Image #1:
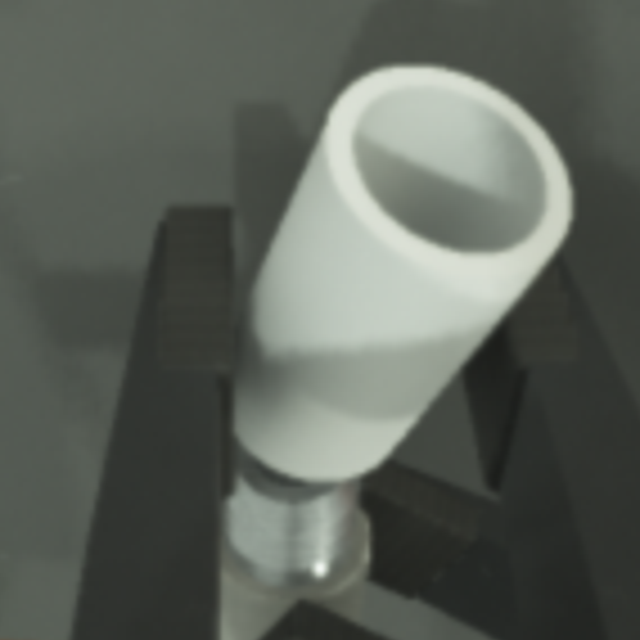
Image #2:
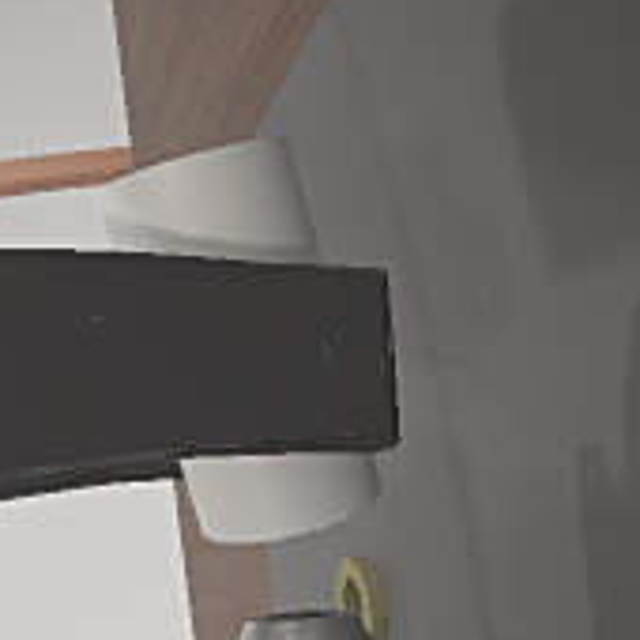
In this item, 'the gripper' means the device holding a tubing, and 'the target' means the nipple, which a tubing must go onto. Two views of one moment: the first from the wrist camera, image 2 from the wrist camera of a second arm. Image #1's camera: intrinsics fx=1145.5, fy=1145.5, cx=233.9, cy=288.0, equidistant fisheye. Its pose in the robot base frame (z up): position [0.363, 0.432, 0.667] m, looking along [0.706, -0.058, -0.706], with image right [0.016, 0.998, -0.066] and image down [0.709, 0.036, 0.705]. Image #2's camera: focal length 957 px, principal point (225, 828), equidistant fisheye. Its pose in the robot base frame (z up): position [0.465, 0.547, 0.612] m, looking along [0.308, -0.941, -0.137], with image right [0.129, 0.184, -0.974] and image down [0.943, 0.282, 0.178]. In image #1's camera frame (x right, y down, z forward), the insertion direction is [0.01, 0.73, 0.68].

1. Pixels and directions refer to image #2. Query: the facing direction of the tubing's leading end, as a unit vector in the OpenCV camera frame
[0.28, 0.79, 0.55]
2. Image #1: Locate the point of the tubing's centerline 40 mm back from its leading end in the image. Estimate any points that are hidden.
(440, 186)
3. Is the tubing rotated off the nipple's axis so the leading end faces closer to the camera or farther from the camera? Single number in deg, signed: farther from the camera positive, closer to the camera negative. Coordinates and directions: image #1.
14
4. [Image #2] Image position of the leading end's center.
(291, 508)
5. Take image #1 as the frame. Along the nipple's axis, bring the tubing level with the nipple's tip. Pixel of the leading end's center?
(308, 463)
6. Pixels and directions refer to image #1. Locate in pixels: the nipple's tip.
(292, 459)
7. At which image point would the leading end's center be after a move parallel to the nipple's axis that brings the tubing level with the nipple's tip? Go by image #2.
(301, 616)
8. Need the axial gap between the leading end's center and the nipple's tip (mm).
13 mm
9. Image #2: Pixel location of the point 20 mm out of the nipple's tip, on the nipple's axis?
(287, 455)
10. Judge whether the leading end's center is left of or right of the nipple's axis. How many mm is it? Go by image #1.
Right, 2 mm
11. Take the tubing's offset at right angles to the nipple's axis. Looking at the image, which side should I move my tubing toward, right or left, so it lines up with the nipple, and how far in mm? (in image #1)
Left, 2 mm
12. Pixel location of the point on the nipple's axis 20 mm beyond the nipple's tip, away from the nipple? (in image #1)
(296, 347)
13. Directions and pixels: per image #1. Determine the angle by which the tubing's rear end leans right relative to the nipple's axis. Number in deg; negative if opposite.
15
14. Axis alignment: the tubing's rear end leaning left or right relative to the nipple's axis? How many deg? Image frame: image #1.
Right, 15°
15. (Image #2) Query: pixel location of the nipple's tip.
(302, 615)
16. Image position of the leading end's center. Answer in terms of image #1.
(312, 391)
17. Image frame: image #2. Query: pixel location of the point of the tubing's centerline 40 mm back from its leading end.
(196, 188)
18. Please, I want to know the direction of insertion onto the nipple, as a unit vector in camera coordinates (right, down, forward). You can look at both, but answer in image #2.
[0.10, 0.95, 0.30]
